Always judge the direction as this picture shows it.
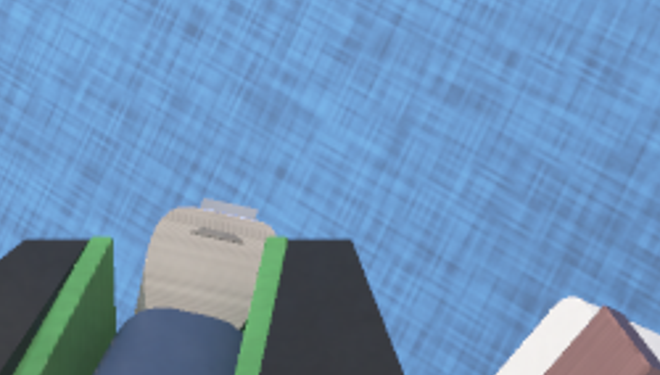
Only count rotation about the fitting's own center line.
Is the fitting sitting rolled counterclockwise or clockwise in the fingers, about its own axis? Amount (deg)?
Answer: clockwise, 13 degrees
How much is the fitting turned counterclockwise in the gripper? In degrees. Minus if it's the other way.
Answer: -13
